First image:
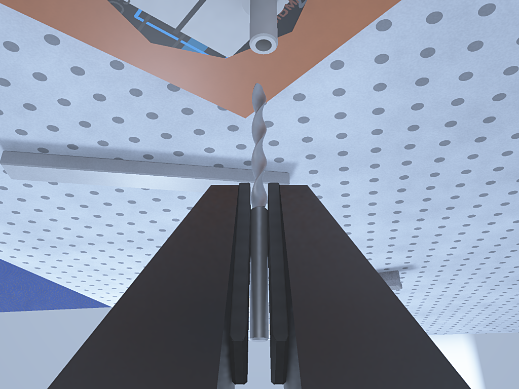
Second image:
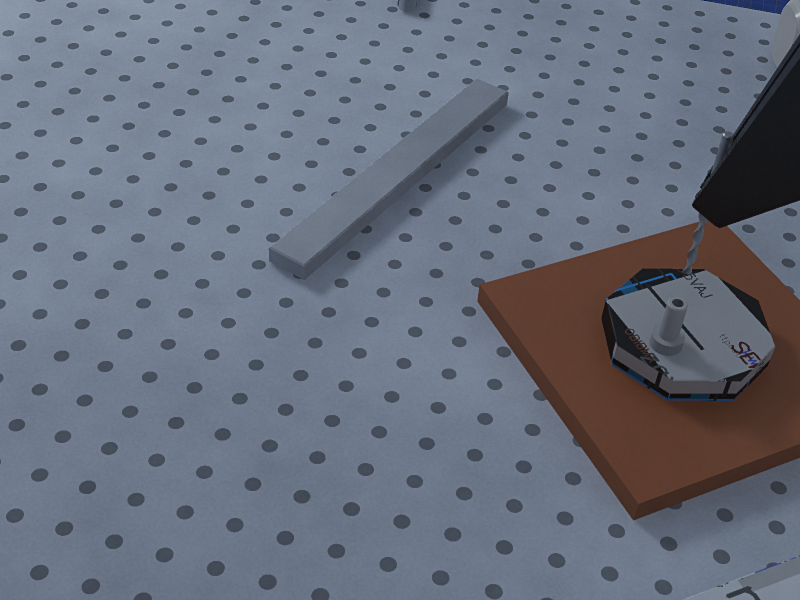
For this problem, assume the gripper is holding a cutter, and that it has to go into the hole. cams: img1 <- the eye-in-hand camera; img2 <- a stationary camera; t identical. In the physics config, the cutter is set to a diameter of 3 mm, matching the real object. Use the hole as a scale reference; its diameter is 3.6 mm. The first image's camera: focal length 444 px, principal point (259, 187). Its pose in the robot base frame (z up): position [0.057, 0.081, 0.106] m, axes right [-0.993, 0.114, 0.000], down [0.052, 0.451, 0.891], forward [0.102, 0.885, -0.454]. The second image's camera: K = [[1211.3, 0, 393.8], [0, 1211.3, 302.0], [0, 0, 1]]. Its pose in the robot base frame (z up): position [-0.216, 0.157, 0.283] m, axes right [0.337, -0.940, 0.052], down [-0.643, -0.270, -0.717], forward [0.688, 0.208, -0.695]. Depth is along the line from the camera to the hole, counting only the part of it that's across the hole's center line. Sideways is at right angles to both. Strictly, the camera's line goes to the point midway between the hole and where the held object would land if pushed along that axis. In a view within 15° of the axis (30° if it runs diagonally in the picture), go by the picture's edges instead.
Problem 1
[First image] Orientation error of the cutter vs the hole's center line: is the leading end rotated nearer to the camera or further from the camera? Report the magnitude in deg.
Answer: 0 degrees
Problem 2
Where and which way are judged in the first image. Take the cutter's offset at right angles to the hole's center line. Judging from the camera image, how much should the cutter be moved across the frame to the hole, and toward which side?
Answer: 1.0 mm toward the right
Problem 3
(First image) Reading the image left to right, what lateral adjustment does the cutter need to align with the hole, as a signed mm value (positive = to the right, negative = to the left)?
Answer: +1.0 mm
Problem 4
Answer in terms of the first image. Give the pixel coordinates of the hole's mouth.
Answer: (263, 45)
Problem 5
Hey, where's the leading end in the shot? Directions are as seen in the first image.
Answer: (259, 87)
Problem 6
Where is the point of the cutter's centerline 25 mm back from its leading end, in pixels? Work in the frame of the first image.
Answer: (259, 195)
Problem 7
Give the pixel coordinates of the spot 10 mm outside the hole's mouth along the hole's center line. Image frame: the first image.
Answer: (263, 81)
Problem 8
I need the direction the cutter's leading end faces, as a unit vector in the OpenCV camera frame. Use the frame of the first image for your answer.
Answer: [0.00, -0.89, 0.46]
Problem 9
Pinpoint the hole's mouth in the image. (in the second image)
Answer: (678, 303)
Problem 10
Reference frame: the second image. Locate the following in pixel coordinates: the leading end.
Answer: (686, 272)
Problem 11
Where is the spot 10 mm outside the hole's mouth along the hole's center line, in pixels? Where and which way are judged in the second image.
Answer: (685, 278)
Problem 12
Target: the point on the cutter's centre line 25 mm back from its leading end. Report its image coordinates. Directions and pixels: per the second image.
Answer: (706, 207)
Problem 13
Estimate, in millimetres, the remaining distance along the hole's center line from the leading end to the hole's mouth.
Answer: 11.5 mm
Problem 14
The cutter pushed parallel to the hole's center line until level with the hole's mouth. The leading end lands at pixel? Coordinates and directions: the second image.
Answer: (678, 300)
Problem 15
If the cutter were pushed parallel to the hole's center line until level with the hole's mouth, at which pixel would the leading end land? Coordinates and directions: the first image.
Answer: (259, 46)
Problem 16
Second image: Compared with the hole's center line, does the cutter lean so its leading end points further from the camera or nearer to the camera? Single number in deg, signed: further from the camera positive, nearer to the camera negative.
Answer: 0
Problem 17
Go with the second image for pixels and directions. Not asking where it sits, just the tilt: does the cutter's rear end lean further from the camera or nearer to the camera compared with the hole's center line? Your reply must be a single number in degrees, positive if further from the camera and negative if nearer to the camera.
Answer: 0
